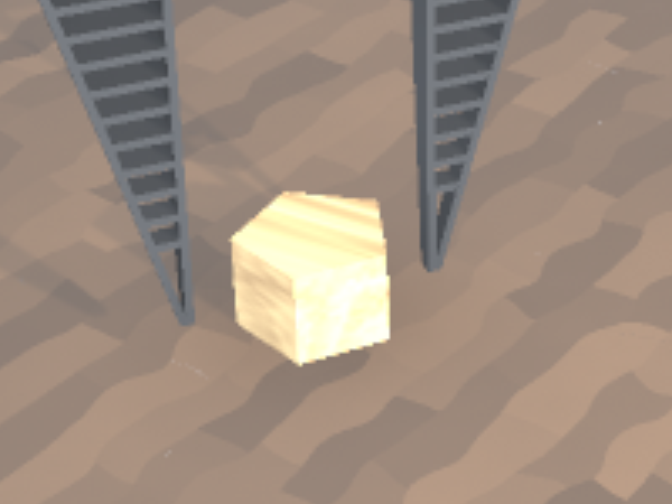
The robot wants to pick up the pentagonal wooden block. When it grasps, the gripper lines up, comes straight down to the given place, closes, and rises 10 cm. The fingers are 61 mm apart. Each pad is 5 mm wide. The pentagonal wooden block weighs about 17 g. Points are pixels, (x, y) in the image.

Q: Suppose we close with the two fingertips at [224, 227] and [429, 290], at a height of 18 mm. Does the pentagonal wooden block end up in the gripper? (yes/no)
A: yes
